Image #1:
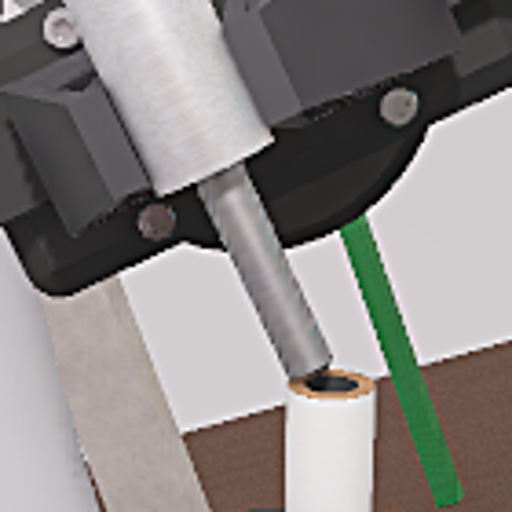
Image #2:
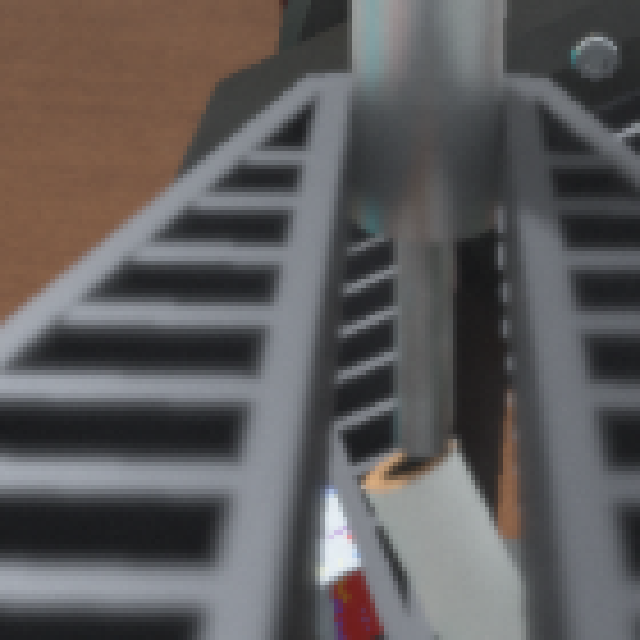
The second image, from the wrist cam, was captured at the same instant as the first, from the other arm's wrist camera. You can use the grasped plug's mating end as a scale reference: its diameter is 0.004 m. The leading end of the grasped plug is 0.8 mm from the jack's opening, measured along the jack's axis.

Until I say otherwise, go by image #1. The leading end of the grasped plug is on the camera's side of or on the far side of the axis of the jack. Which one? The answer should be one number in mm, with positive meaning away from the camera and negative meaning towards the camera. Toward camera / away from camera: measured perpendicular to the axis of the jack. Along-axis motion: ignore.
0.4
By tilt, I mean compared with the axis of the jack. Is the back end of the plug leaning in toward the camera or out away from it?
away
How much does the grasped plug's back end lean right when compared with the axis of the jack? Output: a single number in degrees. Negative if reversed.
-26
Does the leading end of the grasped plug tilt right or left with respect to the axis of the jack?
Right
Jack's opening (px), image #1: (331, 384)
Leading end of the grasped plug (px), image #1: (313, 373)
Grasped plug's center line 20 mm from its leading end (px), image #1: (204, 143)
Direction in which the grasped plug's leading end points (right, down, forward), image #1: [0.43, 0.87, 0.24]
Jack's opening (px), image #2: (409, 465)
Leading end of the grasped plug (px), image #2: (422, 450)
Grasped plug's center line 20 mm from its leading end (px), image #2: (425, 186)
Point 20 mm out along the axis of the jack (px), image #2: (287, 215)
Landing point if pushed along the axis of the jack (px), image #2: (427, 460)
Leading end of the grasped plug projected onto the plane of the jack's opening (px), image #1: (313, 382)
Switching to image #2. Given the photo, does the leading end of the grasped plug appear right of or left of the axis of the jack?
Right
